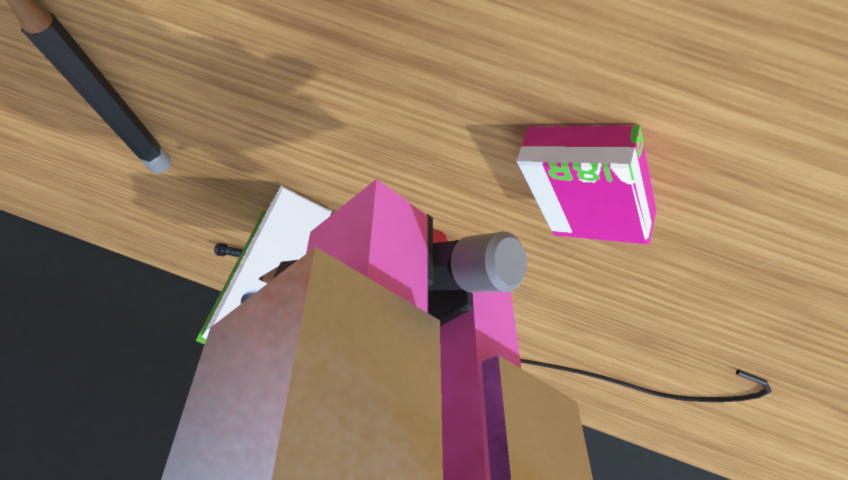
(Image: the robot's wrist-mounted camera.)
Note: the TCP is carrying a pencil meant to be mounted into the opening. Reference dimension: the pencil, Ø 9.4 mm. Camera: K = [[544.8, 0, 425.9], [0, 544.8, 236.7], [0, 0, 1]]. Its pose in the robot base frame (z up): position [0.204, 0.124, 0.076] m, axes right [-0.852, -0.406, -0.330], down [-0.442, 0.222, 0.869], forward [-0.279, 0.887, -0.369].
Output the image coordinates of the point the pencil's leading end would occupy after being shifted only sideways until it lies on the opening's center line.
[271, 287]
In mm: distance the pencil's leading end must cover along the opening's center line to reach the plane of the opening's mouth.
Hard to tell from nearly end-on: about 32 to 53 mm. A side view would help.
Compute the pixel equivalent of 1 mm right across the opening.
3.0
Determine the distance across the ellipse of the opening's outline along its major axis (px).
30 px
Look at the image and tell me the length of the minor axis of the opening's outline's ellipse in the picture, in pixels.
28 px
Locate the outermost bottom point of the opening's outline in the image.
[254, 316]
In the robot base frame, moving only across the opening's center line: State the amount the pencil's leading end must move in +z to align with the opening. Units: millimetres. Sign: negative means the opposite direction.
1.0
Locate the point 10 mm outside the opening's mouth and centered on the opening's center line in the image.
[259, 299]
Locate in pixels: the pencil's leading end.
[260, 278]
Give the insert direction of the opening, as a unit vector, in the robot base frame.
[0.00, 1.00, 0.00]
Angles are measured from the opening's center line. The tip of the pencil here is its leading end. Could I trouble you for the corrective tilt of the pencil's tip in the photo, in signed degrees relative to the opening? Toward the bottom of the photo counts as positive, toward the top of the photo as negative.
+6°
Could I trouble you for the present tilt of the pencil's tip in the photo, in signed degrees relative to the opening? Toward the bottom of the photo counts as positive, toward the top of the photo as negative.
-6°
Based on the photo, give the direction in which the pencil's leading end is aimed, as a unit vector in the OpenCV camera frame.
[-0.63, 0.09, 0.77]
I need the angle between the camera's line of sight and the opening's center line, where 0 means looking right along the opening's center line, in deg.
9°
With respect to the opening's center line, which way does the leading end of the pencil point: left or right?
Left
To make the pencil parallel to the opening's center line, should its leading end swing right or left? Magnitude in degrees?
Right, 16°
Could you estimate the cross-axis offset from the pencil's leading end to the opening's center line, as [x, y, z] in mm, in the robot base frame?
[-4.0, 0.0, 1.0]
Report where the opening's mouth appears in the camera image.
[255, 302]
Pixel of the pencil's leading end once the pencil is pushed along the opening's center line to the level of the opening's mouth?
[245, 295]
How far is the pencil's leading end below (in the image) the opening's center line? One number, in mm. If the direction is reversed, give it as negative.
-2.4
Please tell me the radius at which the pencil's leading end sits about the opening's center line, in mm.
4.1 mm
